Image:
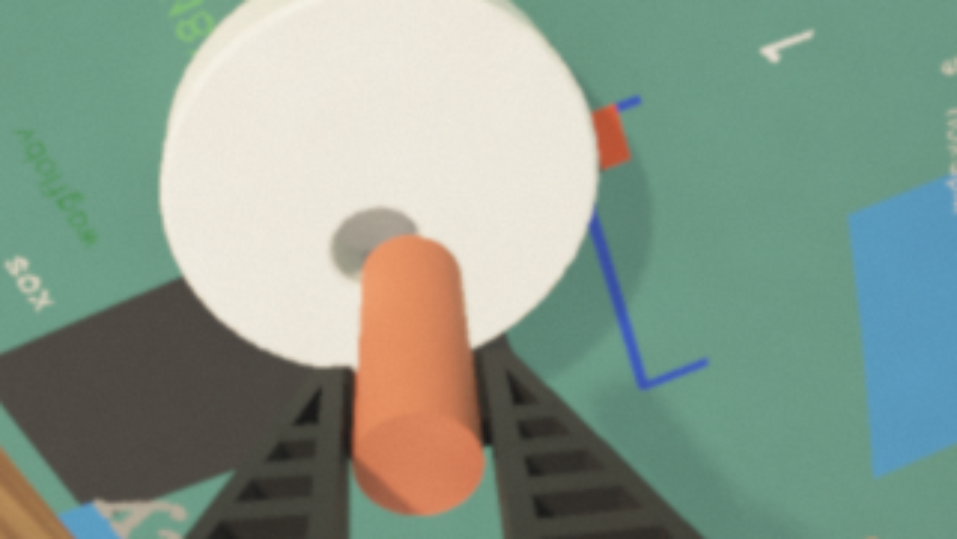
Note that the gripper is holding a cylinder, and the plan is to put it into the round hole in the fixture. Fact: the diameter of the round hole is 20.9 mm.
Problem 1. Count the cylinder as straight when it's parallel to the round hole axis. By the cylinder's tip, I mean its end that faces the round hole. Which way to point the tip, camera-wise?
Toward the camera.
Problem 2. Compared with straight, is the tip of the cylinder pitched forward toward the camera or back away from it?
The tip is pitched back away from the camera.
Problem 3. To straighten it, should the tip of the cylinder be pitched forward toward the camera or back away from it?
The tip should be pitched forward toward the camera.
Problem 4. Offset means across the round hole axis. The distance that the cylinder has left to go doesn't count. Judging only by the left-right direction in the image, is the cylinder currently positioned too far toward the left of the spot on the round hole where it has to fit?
No
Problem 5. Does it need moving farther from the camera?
Yes.
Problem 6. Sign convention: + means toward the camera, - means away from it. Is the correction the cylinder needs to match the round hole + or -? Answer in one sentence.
The correction is -.
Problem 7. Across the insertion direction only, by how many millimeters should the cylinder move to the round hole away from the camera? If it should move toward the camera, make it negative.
+15 mm
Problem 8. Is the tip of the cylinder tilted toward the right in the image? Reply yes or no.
yes
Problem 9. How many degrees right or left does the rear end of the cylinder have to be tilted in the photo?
6° right.
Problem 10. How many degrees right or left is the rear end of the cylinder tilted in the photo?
6° left.
